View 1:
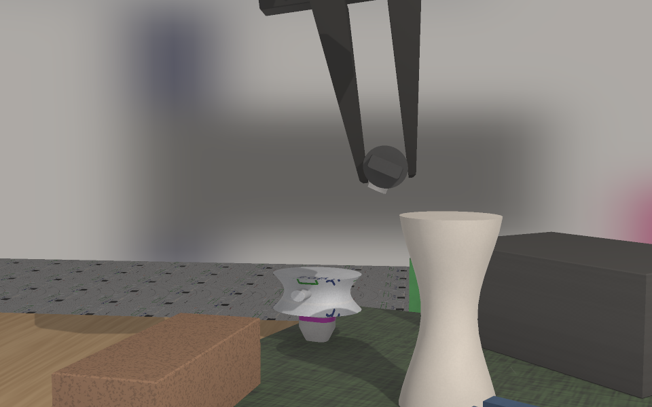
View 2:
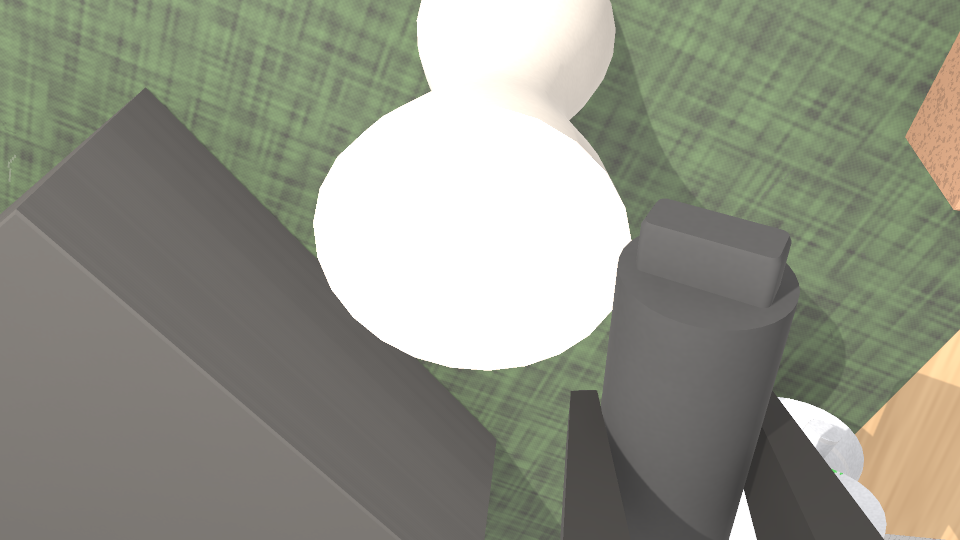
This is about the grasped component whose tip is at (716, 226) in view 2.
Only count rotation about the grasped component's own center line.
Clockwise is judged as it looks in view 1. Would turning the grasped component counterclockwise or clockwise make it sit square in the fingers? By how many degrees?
counterclockwise, 30 deg
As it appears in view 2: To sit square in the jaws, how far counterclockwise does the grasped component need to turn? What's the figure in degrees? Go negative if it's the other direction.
+30
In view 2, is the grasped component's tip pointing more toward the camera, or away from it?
toward
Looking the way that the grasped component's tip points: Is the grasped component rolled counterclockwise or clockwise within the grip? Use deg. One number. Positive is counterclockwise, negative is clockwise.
+30
